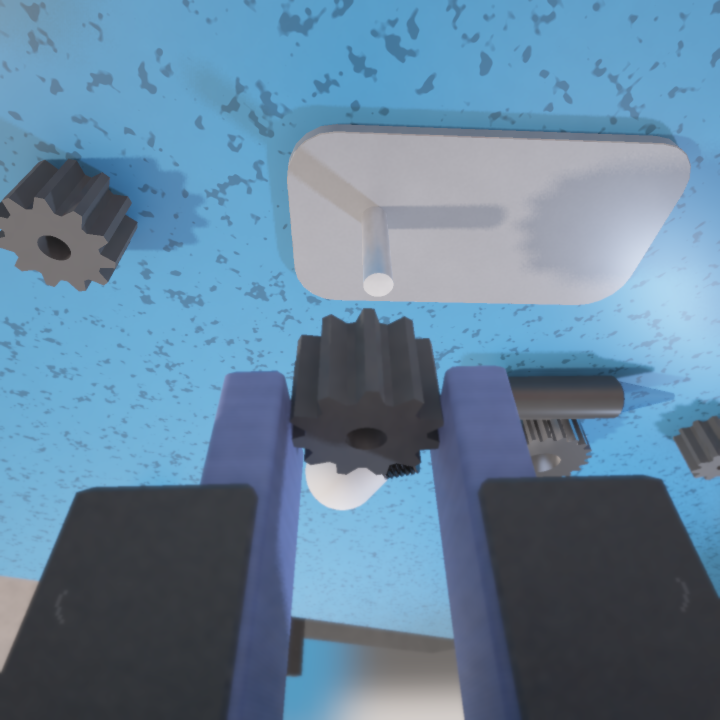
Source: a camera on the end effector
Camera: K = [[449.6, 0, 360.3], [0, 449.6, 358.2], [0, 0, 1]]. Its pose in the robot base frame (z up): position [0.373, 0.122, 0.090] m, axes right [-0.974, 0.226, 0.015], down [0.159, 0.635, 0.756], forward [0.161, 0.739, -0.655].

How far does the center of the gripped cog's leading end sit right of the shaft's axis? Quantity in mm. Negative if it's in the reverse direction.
-3.0

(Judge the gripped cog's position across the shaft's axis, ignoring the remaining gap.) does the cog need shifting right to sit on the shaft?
yes

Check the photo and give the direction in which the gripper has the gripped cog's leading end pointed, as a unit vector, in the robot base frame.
[0.00, 0.00, -1.00]

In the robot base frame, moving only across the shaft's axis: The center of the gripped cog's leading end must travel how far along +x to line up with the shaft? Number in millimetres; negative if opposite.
-3.2

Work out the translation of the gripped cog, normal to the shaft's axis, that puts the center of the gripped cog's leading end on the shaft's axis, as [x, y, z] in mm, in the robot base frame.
[-3.2, -0.4, 0.0]

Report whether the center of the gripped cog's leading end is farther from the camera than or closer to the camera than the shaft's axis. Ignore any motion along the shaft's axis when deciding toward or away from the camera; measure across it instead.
Farther

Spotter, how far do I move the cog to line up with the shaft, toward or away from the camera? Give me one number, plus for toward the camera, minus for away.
+1.0 mm

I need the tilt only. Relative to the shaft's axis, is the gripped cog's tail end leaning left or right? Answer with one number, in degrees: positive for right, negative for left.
0
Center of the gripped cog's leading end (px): [363, 359]
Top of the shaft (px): [378, 285]
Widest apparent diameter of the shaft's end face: 30 px
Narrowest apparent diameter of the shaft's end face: 23 px
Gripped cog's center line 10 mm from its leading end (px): [365, 410]
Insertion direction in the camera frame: [-0.01, -0.76, 0.65]
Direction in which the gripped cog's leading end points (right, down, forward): [-0.02, -0.75, 0.66]
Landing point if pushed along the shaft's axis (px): [362, 290]
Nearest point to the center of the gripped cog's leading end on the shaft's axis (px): [382, 354]
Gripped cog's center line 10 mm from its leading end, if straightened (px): [365, 410]
